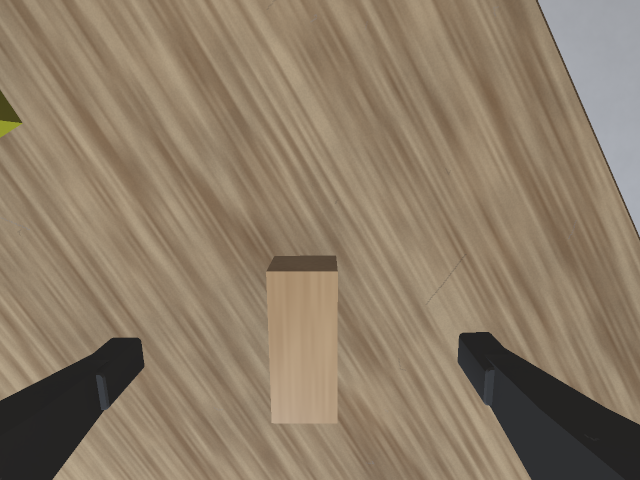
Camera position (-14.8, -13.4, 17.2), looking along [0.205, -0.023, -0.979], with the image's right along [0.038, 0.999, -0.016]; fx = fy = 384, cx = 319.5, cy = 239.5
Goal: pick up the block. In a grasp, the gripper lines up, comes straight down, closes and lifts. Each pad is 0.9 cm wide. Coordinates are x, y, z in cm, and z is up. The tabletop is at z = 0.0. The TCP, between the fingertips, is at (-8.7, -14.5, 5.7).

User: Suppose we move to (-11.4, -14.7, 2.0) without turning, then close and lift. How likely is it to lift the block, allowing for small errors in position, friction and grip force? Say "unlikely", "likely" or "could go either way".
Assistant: unlikely
